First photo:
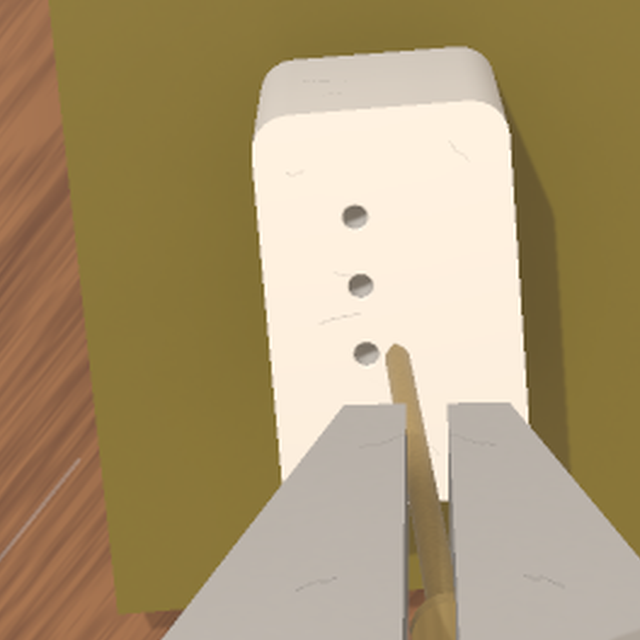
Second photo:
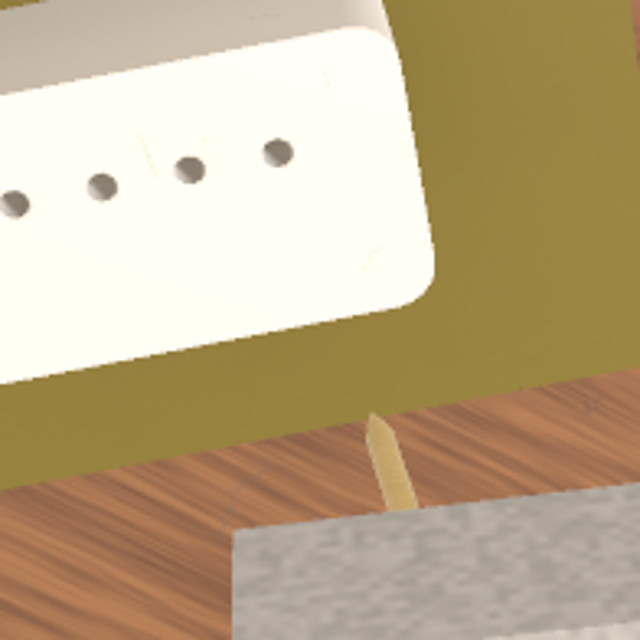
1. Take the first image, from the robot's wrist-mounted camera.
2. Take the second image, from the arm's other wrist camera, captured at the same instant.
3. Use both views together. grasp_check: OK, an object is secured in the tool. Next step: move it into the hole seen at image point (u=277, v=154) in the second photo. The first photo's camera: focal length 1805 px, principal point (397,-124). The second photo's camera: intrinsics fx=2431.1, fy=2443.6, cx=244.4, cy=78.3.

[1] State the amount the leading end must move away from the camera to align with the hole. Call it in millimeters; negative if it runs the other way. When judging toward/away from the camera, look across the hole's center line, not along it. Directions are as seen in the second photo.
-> -3.2
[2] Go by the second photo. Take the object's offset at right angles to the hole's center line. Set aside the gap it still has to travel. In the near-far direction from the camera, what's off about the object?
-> It's too far from the camera.
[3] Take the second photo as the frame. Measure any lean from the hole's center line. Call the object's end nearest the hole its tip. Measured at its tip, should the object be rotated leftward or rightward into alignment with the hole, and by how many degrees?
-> Rightward, 3.8°
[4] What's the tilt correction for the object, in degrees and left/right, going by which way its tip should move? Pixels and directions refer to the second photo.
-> 3.8° right
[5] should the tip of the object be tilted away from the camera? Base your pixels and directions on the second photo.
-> yes
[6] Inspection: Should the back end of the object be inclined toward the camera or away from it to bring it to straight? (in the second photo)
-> The back end should be inclined 2.8° toward the camera.
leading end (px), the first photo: (394,344)
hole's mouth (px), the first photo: (355,217)
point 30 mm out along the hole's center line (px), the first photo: (356,351)
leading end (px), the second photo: (372,413)
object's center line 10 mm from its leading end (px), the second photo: (400,499)
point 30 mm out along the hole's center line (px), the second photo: (306,334)
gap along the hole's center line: 36.6 mm
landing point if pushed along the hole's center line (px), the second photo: (325,181)
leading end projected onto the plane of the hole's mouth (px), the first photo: (385,182)
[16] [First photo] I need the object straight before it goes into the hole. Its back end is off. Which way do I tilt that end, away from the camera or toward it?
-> Away from the camera.
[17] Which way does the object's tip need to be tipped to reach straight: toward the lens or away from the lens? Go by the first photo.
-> Toward the lens, by 3.9°.
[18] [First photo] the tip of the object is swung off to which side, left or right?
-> left
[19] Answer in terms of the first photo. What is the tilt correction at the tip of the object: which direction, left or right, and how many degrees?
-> Right, 2.6°
